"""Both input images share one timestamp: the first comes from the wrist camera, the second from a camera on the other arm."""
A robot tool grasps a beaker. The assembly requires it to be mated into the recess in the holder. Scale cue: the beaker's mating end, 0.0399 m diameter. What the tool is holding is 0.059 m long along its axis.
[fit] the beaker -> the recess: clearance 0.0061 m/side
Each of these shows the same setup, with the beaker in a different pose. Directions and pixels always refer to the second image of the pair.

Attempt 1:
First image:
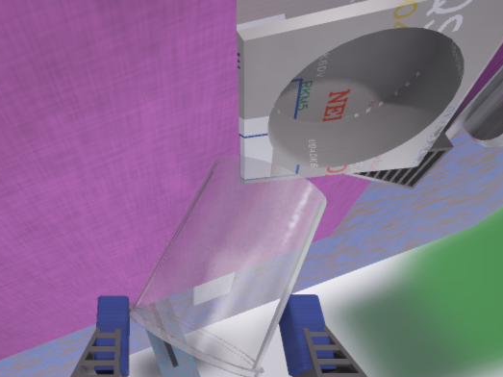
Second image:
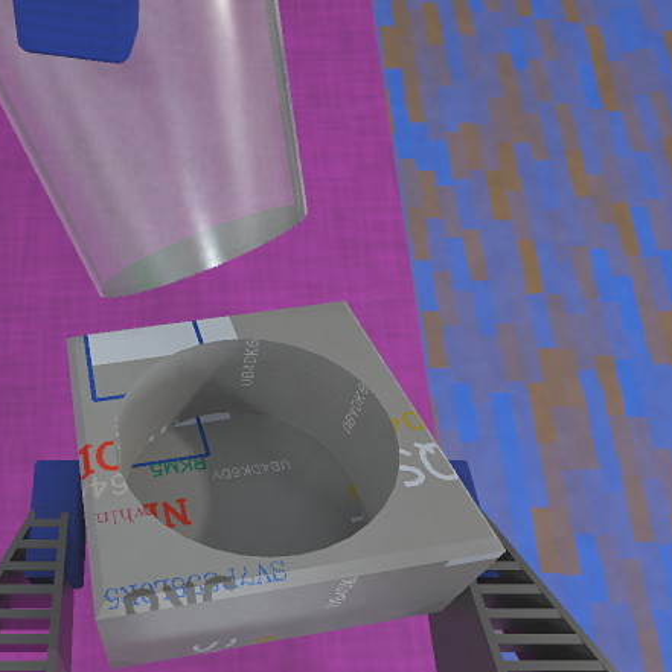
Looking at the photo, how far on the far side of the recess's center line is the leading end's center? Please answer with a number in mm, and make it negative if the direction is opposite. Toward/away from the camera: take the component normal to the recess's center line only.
24.0

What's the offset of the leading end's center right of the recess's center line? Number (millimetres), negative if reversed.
-13.5

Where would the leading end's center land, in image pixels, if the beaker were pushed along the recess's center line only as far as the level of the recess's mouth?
(194, 340)

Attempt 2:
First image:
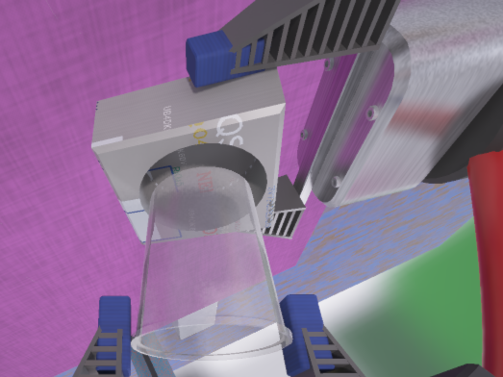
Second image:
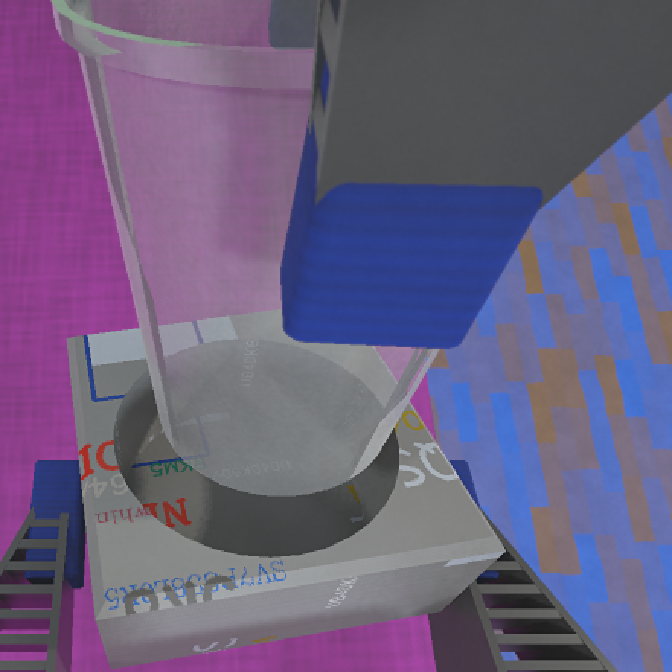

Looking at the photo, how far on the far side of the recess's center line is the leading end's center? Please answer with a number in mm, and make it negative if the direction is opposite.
1.8

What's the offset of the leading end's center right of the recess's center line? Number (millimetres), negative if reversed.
2.2

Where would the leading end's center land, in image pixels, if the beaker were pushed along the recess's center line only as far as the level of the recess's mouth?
(265, 425)

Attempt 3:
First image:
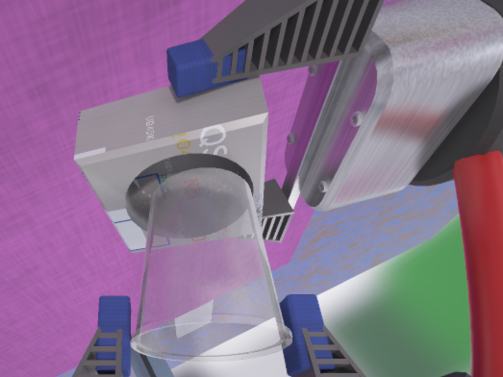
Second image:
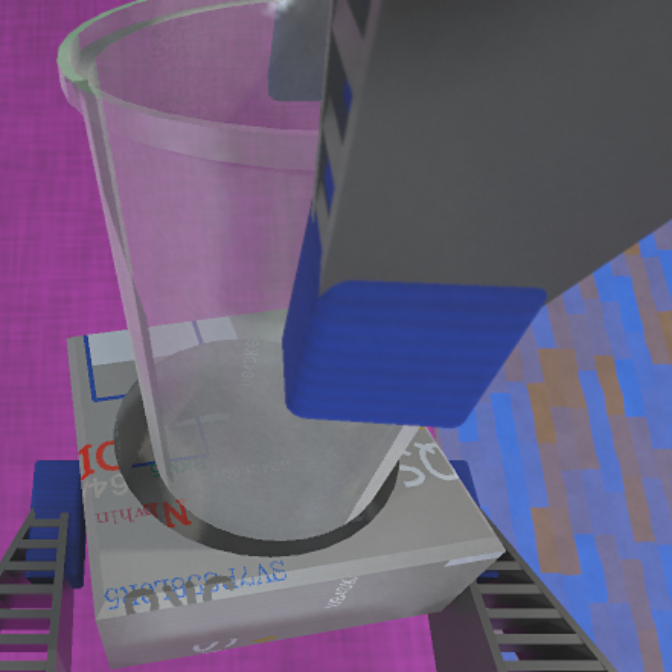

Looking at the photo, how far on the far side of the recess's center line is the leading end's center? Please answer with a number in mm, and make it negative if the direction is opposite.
-4.1

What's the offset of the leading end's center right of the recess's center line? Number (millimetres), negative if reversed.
2.7

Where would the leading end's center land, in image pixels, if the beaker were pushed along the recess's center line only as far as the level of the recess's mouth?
(264, 450)
